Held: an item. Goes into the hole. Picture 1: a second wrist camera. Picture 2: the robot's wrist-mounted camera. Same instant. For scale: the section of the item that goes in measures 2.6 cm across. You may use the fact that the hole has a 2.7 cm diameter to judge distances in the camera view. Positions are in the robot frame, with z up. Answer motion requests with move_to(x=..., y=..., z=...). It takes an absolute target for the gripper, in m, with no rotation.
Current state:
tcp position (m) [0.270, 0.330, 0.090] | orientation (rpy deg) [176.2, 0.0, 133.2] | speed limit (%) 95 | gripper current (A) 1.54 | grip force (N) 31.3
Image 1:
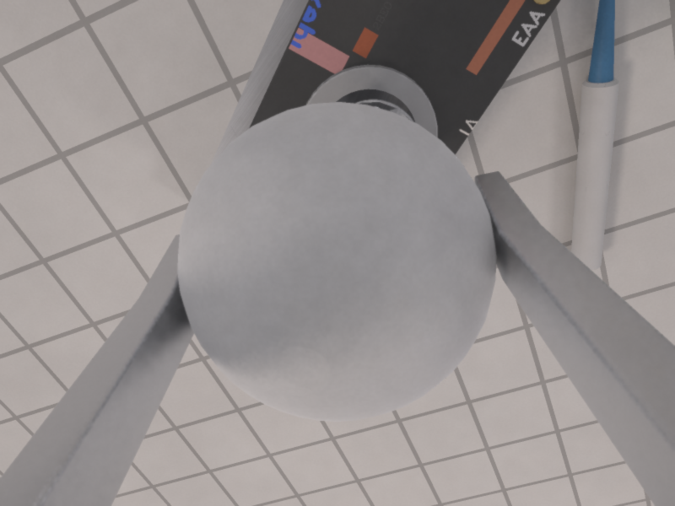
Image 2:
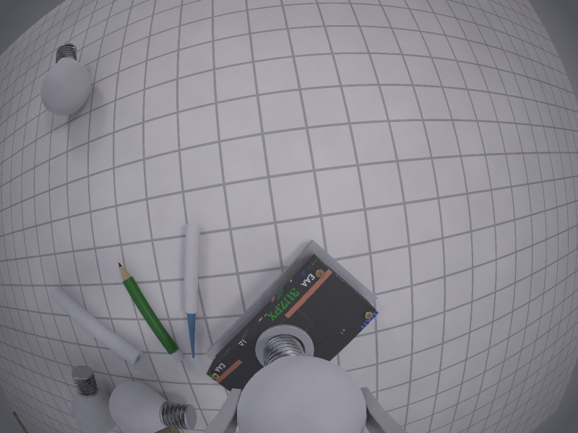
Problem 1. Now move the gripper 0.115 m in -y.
move_to(x=0.270, y=0.215, z=0.090)
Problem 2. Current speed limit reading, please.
95%
